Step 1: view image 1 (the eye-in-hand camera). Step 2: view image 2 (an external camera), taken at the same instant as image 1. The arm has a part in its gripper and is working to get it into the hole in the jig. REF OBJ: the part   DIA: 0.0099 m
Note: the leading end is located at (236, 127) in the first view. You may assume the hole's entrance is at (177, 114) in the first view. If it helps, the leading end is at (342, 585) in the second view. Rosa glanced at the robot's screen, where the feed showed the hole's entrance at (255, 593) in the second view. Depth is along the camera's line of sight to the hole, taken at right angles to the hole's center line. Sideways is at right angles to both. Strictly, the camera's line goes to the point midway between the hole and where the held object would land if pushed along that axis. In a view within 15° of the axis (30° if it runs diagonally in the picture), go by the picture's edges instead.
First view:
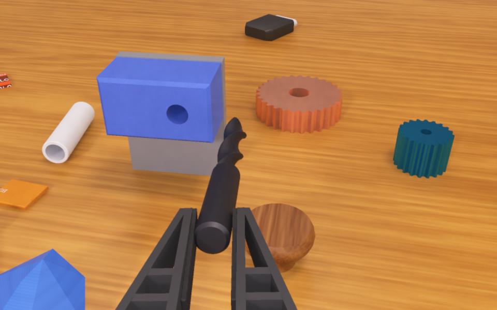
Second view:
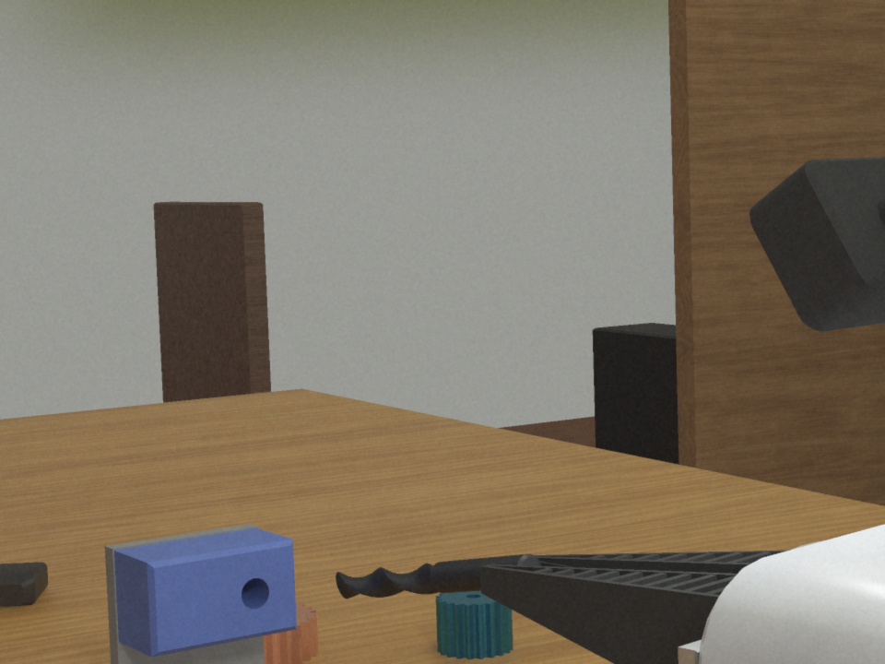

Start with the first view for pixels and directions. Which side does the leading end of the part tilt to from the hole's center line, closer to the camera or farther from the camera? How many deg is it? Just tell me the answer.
12.8° farther
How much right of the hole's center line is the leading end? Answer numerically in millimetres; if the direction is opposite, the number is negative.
26.7
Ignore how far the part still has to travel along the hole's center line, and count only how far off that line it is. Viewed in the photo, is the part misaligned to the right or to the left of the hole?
Right
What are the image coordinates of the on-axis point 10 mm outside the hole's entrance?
(171, 125)
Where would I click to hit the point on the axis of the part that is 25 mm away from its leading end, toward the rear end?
(232, 146)
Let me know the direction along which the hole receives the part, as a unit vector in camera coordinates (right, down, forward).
[0.15, -0.53, 0.83]
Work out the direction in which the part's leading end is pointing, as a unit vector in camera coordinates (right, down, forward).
[0.05, -0.36, 0.93]
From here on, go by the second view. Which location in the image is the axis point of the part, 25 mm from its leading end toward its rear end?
(387, 581)
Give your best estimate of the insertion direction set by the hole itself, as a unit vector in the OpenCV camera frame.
[-0.56, -0.06, 0.83]
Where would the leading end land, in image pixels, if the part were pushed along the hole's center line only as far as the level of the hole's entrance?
(331, 581)
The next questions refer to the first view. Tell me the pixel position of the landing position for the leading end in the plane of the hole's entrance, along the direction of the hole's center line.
(239, 119)
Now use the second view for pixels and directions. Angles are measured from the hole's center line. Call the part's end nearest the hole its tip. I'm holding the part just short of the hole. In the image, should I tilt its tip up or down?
Up
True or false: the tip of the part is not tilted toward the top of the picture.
True
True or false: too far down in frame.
False
